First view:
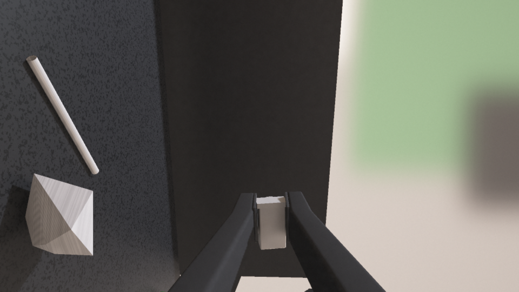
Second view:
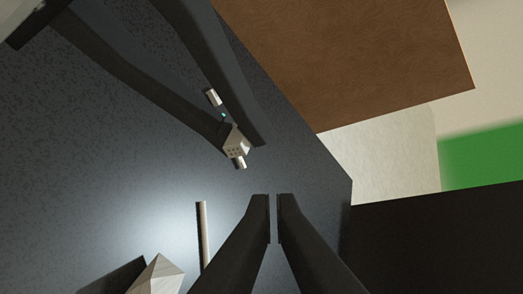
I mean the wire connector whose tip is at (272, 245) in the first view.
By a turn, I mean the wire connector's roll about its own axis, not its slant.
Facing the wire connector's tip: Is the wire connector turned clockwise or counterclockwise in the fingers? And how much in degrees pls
8° clockwise
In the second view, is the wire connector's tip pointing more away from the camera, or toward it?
toward
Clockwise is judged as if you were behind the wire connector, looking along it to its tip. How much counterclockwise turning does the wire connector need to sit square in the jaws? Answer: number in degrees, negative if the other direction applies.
-8
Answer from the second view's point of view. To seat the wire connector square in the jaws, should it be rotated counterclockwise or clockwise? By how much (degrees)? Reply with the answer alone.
8° counterclockwise
